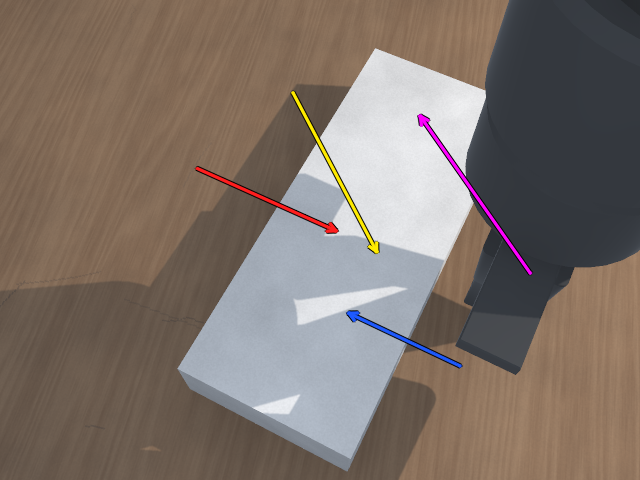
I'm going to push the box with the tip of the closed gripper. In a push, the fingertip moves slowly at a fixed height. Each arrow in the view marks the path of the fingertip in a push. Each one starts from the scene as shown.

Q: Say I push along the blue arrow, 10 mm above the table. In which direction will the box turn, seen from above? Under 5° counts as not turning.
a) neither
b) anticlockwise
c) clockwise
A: c

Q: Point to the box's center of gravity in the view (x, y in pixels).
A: (362, 238)

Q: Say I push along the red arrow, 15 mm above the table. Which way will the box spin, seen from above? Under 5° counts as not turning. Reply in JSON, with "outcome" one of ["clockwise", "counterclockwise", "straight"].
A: {"outcome": "straight"}
